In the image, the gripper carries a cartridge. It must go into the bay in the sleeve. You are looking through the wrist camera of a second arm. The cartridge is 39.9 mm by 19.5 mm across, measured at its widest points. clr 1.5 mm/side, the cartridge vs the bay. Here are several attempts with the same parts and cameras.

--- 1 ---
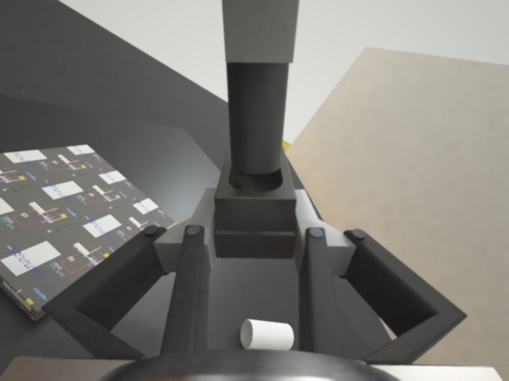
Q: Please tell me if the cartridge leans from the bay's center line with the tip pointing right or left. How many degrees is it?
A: 0.0°

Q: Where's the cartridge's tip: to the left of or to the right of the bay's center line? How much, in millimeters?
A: 0.0 mm

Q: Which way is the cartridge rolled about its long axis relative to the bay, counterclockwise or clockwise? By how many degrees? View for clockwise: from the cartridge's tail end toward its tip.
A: 0.0°

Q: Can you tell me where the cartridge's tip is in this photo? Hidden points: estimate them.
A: [256, 152]

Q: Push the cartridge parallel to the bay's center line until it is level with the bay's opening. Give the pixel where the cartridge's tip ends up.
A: [255, 166]

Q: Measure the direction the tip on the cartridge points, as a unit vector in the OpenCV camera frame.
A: [-0.01, 0.84, 0.55]

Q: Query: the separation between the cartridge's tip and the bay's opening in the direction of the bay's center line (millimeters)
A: 6.8 mm

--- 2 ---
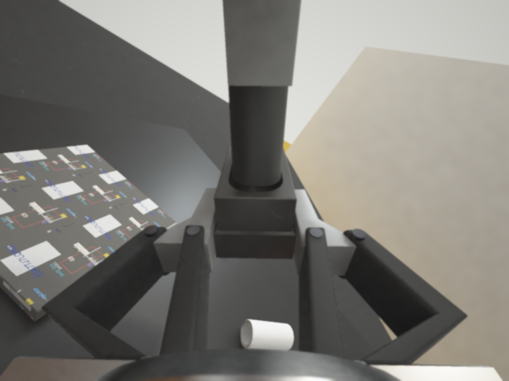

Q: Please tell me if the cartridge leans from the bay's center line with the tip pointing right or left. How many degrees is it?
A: Right, 0.1°

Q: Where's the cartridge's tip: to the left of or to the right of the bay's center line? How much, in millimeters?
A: Right, 0.4 mm

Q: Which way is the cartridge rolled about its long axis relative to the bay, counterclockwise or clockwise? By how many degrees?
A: 0.0°

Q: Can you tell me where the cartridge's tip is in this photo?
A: [256, 163]

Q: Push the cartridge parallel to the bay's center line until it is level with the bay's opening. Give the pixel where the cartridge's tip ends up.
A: [256, 166]

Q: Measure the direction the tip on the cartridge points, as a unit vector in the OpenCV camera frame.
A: [-0.01, 0.83, 0.55]

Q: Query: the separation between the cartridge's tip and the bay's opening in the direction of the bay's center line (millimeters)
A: 1.6 mm
